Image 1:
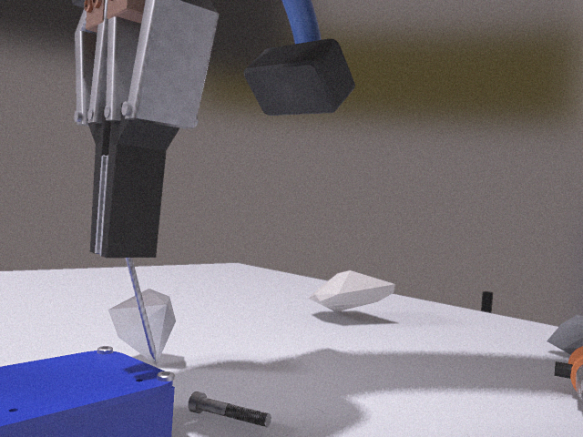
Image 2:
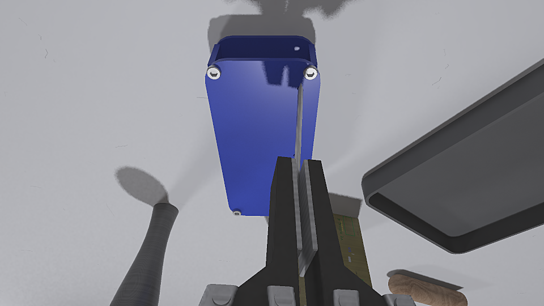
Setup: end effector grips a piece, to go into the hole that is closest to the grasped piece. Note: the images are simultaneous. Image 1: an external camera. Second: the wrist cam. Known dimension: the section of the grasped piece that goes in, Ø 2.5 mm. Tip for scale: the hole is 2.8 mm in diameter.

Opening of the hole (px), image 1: (139, 380)
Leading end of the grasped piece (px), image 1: (155, 360)
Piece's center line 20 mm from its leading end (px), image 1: (143, 314)
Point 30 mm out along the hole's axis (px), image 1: (144, 304)
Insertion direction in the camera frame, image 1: [-0.07, 1.00, 0.03]
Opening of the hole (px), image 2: (299, 88)
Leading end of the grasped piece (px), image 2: (300, 83)
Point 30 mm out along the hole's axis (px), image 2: (302, 127)
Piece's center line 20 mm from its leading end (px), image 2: (299, 119)
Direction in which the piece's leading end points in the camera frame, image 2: [0.08, -0.89, 0.46]
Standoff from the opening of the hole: 6.5 mm
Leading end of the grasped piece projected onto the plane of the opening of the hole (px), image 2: (300, 75)
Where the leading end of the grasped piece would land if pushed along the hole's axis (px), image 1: (154, 376)
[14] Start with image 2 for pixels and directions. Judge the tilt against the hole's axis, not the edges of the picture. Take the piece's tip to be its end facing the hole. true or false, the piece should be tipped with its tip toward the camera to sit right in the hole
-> false
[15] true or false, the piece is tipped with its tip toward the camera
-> true
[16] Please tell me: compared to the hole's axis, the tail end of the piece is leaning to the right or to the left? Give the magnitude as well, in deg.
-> 5 degrees left
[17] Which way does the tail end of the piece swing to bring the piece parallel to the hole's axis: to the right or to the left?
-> Right
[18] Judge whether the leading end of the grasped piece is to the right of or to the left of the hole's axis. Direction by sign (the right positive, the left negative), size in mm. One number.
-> 0.7
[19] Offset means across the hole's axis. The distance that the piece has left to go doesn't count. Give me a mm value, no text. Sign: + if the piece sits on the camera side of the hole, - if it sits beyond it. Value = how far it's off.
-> 7.0
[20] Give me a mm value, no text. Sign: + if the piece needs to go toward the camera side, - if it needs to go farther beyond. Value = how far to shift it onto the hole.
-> -7.0
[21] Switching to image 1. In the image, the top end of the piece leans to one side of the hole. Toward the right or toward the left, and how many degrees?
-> Toward the left, 16°
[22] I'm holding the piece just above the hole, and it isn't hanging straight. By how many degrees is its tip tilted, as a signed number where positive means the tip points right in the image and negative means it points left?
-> 16°
